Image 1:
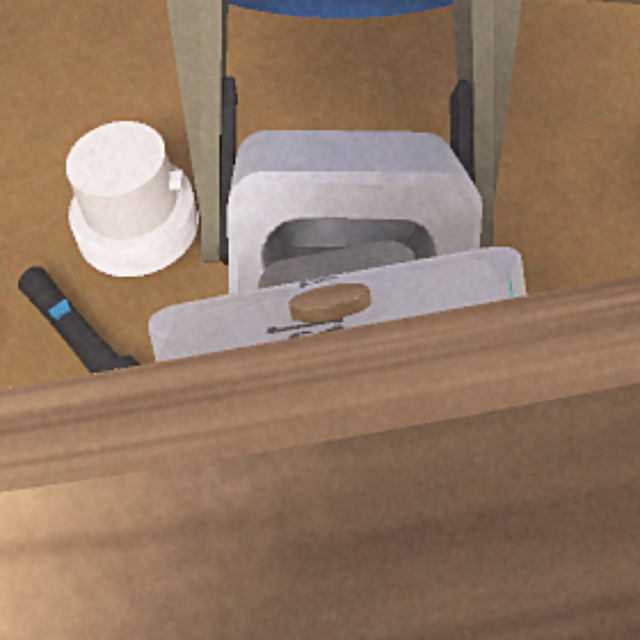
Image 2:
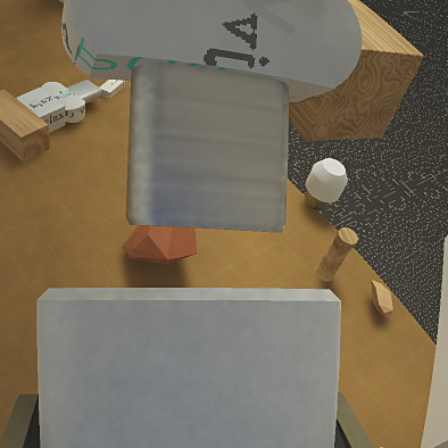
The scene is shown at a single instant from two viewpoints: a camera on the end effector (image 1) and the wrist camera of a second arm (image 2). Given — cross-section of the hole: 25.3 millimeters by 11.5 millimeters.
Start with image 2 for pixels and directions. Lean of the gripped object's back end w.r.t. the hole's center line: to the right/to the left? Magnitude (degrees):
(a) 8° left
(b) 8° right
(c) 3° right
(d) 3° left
c

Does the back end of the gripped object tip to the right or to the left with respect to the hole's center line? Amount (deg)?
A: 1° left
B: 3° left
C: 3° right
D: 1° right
C

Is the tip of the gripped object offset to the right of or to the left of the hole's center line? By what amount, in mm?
2 mm right

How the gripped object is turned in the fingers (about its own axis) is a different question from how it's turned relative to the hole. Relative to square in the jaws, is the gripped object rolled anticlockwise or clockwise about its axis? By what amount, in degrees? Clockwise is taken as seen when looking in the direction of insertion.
11° anticlockwise

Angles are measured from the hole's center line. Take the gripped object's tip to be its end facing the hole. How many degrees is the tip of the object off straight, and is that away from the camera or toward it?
7°, away from the camera

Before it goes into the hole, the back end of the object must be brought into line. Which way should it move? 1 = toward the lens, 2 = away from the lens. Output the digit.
2

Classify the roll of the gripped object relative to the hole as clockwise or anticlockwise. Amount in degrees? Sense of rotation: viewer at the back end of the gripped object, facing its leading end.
12° anticlockwise

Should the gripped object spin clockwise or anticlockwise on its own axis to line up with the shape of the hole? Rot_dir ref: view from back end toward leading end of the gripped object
Clockwise
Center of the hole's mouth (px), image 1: (350, 257)
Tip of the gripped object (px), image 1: (338, 278)
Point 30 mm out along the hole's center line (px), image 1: (366, 345)
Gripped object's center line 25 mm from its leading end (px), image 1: (342, 330)
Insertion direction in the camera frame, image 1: [-0.01, -0.39, 0.92]
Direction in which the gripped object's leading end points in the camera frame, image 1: [0.02, -0.27, 0.96]
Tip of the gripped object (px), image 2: (207, 228)
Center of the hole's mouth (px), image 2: (192, 289)
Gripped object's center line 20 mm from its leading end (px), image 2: (212, 83)
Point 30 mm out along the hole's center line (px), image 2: (189, 77)
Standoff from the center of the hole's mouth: 8 mm
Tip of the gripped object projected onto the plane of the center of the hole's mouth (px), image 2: (208, 289)
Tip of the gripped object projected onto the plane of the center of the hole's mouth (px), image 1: (335, 257)

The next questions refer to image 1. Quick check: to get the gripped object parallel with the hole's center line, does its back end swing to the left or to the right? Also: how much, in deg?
1° right

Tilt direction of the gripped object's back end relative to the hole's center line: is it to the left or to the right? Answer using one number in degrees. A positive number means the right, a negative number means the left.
-1
